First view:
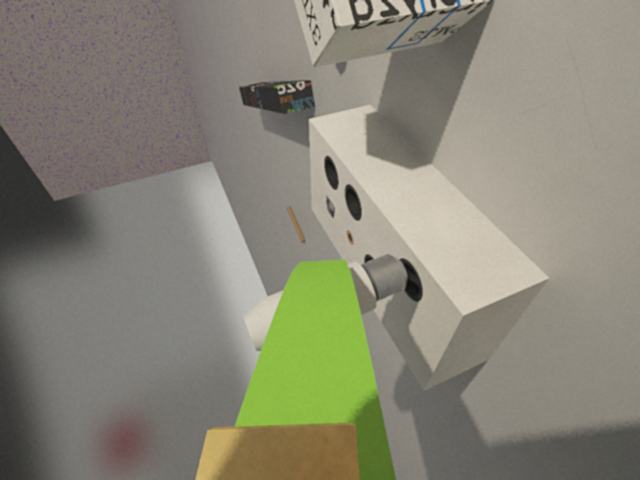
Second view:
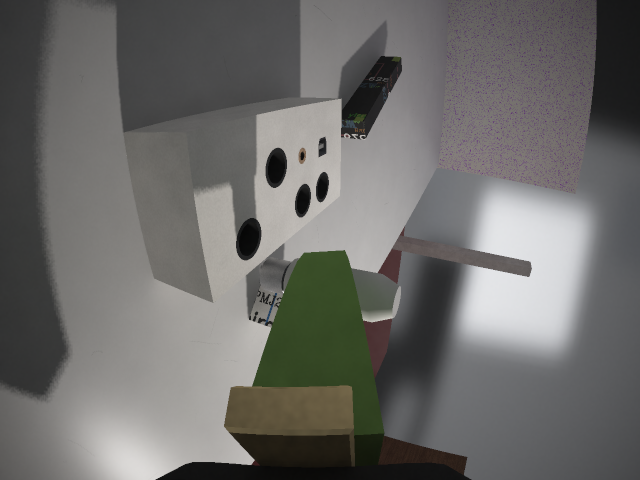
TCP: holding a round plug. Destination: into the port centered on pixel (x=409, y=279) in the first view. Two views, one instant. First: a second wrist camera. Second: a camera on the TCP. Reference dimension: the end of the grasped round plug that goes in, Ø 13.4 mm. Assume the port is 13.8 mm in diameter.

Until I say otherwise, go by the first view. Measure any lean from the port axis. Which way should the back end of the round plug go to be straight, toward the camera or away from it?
Toward the camera, by 2°.
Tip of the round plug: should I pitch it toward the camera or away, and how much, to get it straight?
Away, 2°
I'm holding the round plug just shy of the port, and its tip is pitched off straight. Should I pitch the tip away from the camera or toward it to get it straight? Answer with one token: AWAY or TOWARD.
AWAY
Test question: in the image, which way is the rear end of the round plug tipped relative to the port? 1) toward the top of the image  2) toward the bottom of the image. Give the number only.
2
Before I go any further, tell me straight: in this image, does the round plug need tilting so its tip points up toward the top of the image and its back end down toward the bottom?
No
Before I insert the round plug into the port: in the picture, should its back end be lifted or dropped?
Lifted
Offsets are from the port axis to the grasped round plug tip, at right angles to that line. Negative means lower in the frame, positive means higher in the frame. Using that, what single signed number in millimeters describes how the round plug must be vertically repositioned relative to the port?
-4.5 mm
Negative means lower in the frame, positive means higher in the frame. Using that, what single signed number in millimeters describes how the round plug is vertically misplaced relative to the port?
+4.5 mm
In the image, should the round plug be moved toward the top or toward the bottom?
Bottom
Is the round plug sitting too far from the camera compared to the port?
No
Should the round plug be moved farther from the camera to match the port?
Yes
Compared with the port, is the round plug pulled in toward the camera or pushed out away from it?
Pulled in
